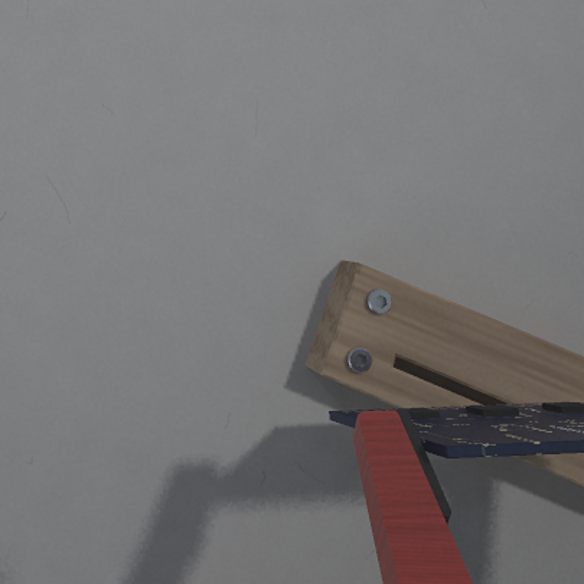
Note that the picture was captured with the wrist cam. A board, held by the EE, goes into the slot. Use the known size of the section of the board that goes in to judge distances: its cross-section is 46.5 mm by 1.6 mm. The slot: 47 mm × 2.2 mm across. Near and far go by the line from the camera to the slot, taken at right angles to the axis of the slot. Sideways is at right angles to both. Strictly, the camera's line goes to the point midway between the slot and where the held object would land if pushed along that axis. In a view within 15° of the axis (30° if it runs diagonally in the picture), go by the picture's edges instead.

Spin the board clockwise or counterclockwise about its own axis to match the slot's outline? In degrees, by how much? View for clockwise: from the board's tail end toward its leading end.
Clockwise, 24°
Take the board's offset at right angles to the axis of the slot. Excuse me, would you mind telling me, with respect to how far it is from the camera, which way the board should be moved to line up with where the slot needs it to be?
Farther from the camera
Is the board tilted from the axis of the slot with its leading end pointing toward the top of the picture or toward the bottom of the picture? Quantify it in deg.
Down, 7°
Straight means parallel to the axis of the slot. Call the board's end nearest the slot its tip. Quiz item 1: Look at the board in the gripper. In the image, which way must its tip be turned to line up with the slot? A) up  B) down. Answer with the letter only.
A
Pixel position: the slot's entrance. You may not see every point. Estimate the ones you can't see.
(512, 411)
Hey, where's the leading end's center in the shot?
(449, 410)
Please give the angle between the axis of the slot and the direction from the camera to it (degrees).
29°
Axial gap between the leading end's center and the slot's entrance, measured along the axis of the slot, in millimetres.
2.4 mm
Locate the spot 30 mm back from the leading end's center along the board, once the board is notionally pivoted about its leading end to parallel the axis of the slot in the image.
(540, 456)
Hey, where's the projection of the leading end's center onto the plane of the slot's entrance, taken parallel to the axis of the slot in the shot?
(444, 407)
